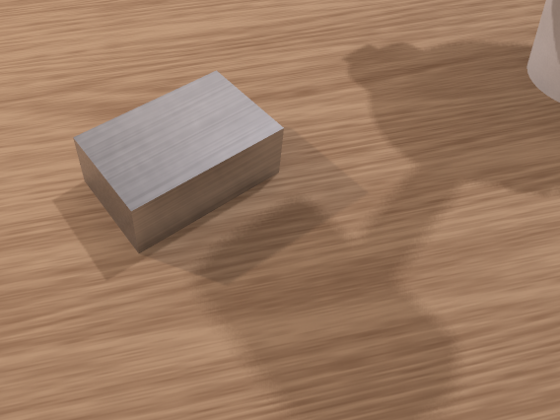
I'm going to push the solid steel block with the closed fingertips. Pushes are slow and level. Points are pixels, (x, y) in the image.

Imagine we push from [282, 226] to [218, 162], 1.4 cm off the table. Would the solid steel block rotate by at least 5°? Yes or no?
Yes
